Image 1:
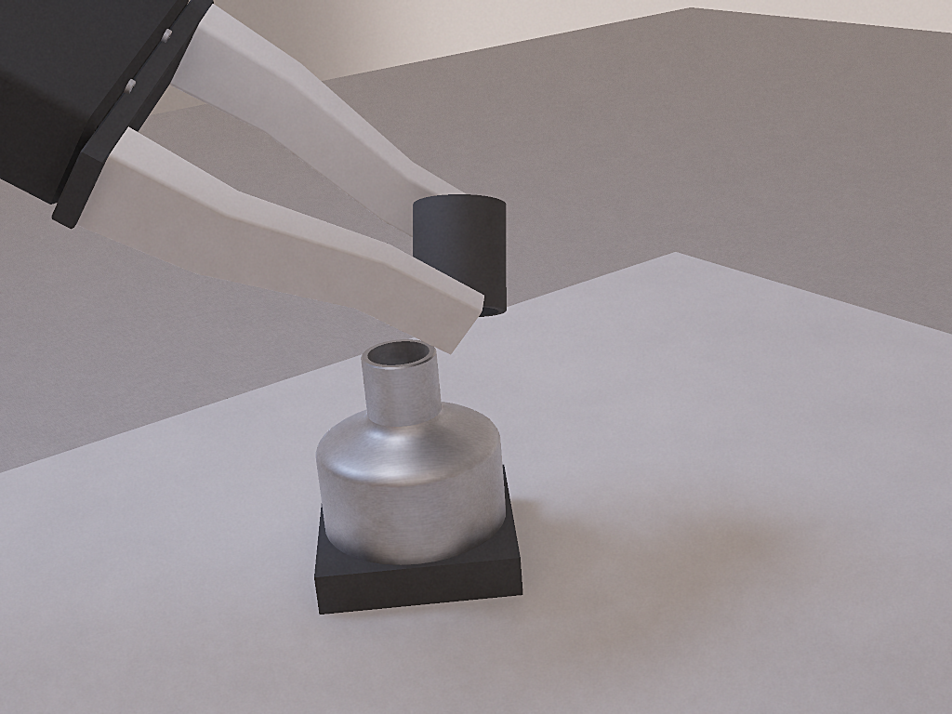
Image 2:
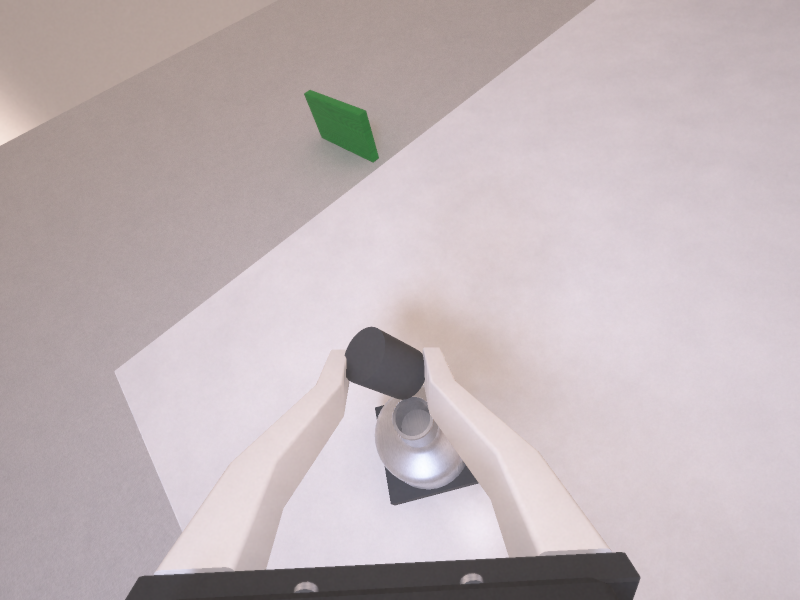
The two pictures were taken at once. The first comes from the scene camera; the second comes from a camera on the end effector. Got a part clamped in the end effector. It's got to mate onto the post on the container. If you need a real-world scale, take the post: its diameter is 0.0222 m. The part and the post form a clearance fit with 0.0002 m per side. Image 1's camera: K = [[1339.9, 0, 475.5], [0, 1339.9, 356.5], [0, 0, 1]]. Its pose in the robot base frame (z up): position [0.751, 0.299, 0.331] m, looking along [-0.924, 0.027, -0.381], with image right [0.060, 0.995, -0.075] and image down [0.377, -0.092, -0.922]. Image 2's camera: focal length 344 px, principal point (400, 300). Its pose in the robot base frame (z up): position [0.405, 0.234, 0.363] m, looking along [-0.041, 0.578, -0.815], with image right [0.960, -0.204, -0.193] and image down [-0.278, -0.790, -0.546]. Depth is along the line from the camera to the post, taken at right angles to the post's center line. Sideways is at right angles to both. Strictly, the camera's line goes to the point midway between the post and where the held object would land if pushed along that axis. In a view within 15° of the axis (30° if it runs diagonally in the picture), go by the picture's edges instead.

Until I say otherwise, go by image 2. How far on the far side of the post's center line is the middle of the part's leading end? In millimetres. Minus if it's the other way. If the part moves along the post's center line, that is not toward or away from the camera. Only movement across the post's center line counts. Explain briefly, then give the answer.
Image 2: bottom at (406, 373), post at (412, 417)
Image 1: bottom at (459, 311), post at (398, 353)
Let g be the gap along the axis, d the offset away from image 2's camera, and s the offset to the right in image 2
s ≈ 7.7 mm
In image 2 it looks 19.7 mm out along the axis: 0.3 g + 0.95 d - 0.07 s = 19.7
In image 1 it looks 10.0 mm out along the axis: 0.93 g + 0.08 d - 0.36 s = 10.0
Solving: g = 12.2 mm, d = 17.4 mm
So: 17.4
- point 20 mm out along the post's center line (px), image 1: (391, 288)
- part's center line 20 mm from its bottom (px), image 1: (459, 242)
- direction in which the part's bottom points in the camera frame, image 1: [0.00, 0.99, -0.10]
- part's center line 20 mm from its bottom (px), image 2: (380, 361)
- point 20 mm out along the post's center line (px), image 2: (405, 405)
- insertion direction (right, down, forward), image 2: [0.19, 0.55, 0.82]
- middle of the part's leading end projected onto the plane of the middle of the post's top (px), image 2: (410, 381)
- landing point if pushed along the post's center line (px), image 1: (462, 351)
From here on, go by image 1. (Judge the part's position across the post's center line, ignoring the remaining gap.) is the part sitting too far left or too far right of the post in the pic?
too far right
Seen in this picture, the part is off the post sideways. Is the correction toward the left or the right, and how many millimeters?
Toward the left, 18.8 mm
